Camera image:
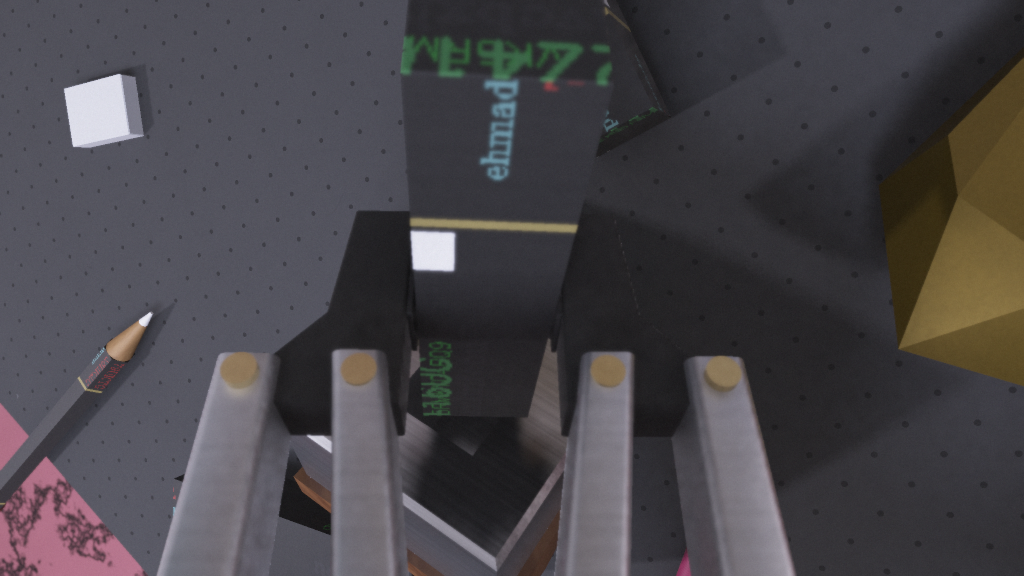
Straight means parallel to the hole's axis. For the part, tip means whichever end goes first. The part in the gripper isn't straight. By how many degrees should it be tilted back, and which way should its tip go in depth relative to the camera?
4°, tip toward the camera

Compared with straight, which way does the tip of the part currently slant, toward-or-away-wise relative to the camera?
Away from the camera

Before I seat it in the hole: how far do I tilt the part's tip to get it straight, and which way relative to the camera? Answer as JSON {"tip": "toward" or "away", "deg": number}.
{"tip": "toward", "deg": 4}

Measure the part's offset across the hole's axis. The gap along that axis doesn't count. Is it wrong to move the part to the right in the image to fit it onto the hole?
Yes

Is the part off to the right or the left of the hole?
It's off to the right.

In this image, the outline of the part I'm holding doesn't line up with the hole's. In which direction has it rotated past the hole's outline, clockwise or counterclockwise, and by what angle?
Counterclockwise, 35°.

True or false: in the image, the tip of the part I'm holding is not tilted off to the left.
False

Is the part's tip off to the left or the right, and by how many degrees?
The left, 2°
